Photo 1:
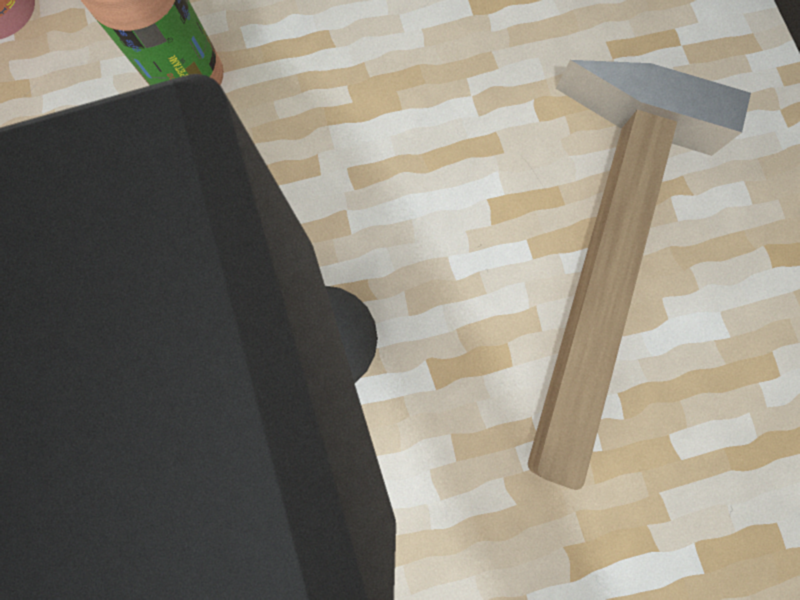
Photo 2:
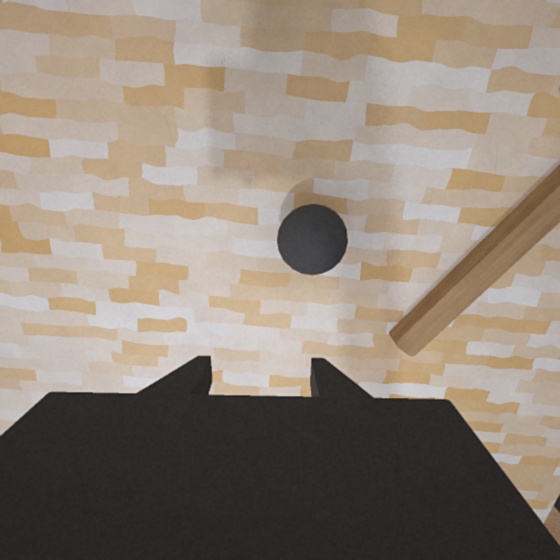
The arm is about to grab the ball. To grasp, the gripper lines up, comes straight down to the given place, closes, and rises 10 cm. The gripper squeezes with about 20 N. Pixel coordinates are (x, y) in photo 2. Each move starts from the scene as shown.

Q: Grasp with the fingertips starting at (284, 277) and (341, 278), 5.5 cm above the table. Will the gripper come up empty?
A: Yes

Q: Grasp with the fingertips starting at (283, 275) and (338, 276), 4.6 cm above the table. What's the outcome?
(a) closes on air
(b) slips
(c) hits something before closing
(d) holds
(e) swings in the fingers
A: b
